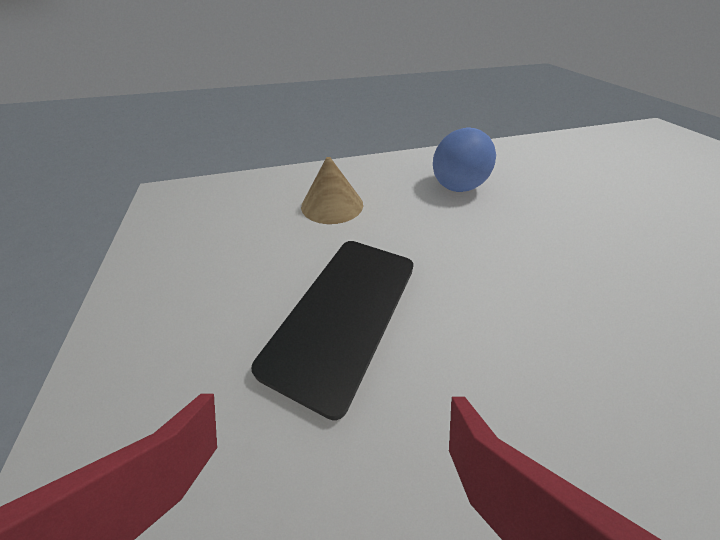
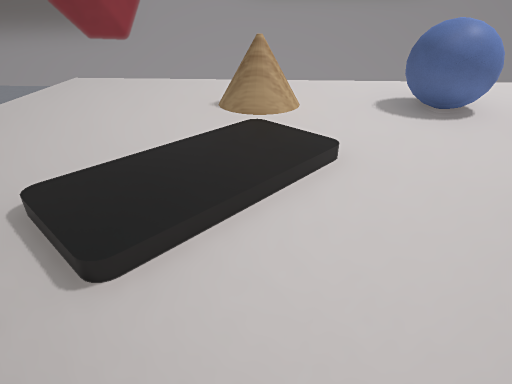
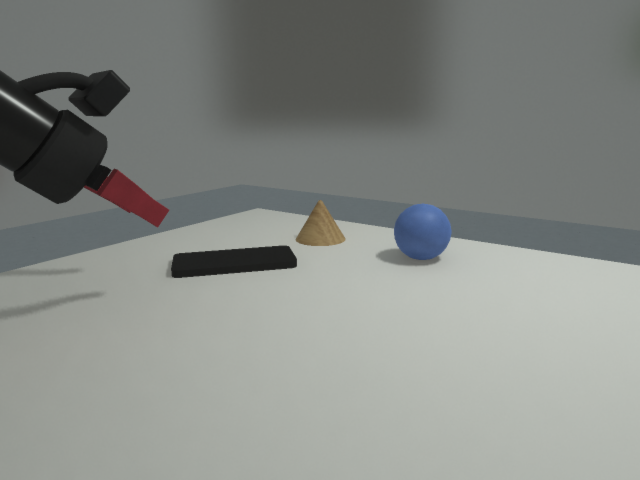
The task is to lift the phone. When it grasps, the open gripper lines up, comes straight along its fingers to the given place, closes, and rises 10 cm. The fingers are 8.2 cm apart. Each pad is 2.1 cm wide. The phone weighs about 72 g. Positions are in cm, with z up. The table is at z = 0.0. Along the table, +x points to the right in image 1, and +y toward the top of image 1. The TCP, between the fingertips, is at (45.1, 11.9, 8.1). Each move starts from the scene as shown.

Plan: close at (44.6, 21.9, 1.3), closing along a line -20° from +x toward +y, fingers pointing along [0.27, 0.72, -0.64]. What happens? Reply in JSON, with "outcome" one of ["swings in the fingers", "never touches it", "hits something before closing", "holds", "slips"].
{"outcome": "holds"}

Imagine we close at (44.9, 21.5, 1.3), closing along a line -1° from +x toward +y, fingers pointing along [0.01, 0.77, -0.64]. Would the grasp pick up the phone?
No

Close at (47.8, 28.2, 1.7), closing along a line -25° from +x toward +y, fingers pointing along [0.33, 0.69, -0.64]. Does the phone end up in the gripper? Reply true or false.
false

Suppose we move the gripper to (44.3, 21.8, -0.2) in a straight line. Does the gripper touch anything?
Yes

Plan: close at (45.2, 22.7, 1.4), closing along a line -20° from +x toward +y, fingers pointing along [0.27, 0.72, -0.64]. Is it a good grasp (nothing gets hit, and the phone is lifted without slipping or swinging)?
Yes.

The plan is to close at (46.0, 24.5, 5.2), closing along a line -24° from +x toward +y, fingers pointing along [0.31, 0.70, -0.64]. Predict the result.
The fingers miss it, and close on air.

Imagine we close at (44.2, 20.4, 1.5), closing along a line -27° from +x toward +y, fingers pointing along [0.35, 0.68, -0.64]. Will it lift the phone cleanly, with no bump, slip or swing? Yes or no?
Yes

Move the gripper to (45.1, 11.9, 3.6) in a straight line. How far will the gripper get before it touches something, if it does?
All the way

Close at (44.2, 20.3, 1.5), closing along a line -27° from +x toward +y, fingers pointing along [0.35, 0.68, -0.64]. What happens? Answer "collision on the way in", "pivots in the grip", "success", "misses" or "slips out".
success

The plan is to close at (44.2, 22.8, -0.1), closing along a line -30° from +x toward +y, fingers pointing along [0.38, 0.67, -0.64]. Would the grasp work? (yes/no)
no

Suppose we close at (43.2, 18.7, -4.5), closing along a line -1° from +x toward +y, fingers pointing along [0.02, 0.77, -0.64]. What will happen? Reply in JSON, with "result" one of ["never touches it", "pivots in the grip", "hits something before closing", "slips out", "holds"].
{"result": "hits something before closing"}

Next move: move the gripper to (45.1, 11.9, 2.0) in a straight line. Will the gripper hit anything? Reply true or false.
false

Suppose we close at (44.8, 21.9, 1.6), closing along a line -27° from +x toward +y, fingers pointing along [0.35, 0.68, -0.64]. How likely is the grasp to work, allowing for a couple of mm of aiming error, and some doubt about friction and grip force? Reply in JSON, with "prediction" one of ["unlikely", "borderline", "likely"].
{"prediction": "borderline"}

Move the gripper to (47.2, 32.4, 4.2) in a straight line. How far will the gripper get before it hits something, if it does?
All the way
